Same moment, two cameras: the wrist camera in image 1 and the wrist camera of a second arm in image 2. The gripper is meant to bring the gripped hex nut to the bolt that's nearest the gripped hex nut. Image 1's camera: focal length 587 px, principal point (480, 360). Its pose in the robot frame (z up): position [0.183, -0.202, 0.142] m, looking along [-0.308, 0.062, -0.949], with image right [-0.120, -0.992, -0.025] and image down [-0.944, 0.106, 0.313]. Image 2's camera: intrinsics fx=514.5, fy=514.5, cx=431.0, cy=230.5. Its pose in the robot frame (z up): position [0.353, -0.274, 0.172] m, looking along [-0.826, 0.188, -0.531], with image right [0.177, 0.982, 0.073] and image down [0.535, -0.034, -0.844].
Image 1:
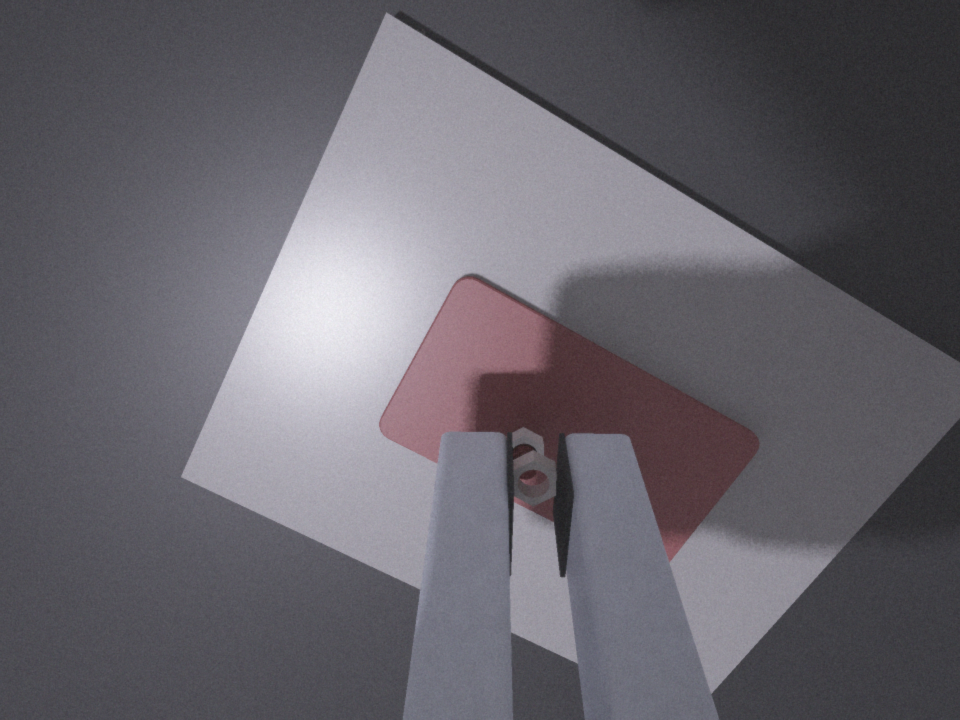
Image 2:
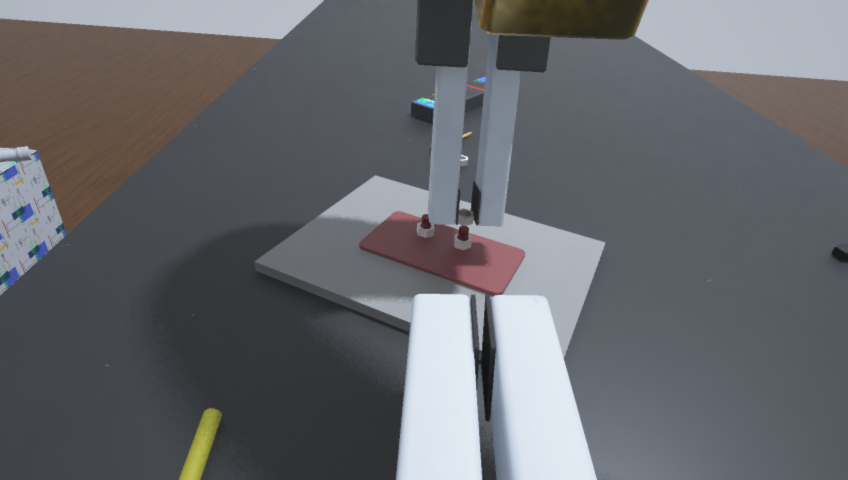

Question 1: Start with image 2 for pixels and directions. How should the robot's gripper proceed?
Swing the gripped hex nut's rear end 2° left, pivoting on its leading end. Shift the gripped hex nut 1 mm right and 3 mm away from the camera. Then push it straight on.
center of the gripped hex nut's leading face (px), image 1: (532, 471)
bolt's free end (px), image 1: (525, 469)
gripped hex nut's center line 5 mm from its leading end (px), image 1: (533, 483)
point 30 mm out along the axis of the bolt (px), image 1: (533, 548)
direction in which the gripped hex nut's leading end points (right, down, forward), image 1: [0.06, -0.32, 0.95]
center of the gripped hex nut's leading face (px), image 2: (463, 221)
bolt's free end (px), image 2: (464, 228)
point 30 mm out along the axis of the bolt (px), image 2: (470, 180)
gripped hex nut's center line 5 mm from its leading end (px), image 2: (464, 213)
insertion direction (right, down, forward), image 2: [-0.07, 0.84, 0.53]
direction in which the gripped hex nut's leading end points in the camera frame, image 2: [-0.11, 0.84, 0.52]
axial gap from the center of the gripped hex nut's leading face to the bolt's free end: 6 mm
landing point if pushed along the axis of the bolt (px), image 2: (462, 230)
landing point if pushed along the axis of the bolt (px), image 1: (531, 459)
